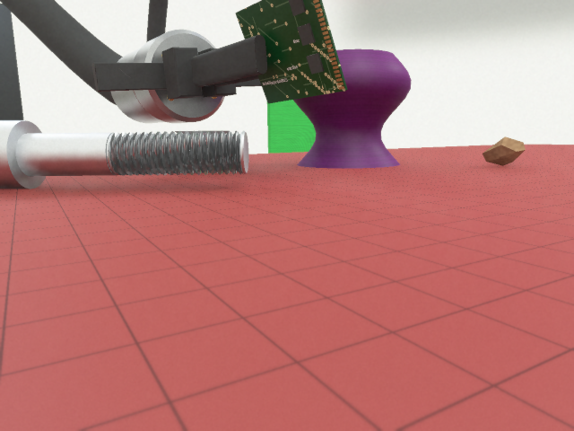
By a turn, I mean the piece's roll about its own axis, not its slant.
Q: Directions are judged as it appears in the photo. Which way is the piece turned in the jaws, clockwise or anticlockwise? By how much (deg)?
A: 18° anticlockwise

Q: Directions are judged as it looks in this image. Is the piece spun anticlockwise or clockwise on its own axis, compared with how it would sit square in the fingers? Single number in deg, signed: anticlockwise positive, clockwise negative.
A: 18

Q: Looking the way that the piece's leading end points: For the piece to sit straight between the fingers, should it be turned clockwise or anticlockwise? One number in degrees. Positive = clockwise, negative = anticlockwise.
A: -18
